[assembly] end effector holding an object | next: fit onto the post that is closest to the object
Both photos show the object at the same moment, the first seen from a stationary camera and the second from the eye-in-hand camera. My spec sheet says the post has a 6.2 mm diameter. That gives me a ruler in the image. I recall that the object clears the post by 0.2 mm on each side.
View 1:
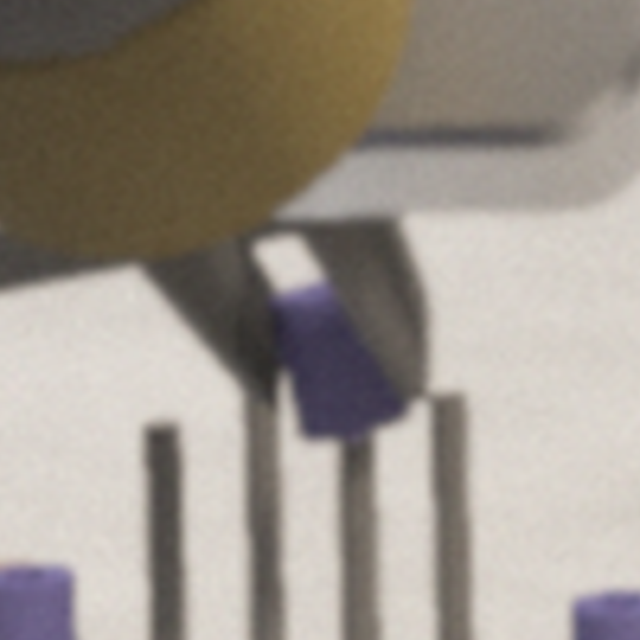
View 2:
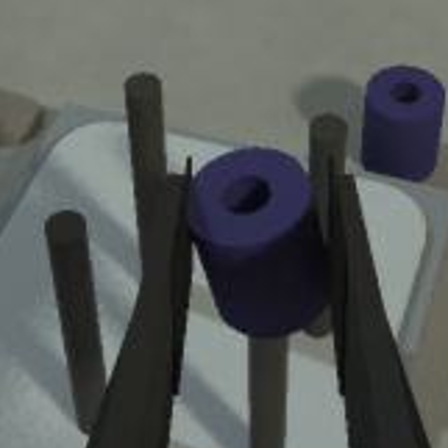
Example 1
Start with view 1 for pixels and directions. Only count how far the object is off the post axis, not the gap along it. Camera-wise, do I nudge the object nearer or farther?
farther
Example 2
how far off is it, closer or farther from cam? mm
closer, 4 mm
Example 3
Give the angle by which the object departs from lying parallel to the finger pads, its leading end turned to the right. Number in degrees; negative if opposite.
11.0
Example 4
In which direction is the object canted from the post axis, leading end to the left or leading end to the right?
right
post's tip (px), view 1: (355, 437)
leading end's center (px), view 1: (356, 427)
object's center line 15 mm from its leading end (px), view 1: (333, 325)
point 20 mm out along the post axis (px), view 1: (351, 299)
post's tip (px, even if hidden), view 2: (269, 277)
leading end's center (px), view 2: (274, 289)
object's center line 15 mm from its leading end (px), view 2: (254, 222)
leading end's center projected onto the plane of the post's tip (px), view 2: (274, 298)
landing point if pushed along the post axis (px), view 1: (356, 442)
